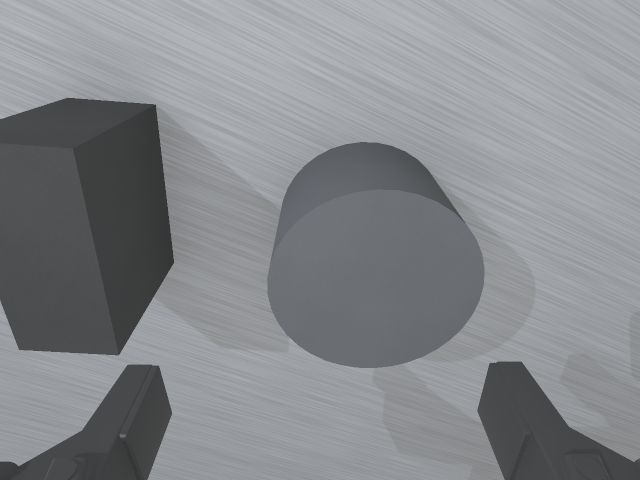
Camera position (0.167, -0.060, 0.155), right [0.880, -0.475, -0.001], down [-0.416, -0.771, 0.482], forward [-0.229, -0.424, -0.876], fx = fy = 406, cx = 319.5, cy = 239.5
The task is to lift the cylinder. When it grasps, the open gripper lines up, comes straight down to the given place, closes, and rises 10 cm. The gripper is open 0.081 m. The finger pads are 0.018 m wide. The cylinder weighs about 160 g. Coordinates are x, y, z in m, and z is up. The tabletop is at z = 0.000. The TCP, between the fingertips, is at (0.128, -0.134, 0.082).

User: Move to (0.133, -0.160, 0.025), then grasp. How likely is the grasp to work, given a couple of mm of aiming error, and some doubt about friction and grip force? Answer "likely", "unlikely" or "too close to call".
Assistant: too close to call

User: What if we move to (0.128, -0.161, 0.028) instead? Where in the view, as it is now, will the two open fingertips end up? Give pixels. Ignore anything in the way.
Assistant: (254, 322) and (455, 320)

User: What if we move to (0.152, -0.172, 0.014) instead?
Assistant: (320, 298) and (509, 296)

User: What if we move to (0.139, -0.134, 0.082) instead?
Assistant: (200, 375) and (524, 372)

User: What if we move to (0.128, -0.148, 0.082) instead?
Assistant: (198, 420) and (497, 417)
